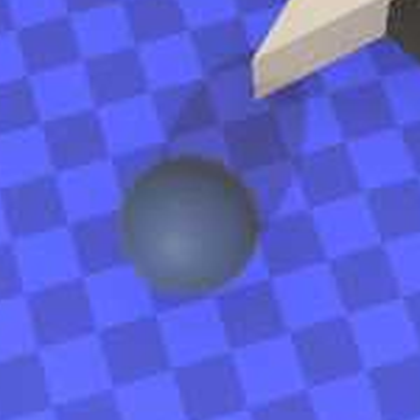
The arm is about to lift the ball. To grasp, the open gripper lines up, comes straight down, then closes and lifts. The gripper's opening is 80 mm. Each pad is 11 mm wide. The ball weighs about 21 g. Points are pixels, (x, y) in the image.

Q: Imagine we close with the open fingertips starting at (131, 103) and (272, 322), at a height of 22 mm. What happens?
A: It's held firmly, and lifts cleanly.
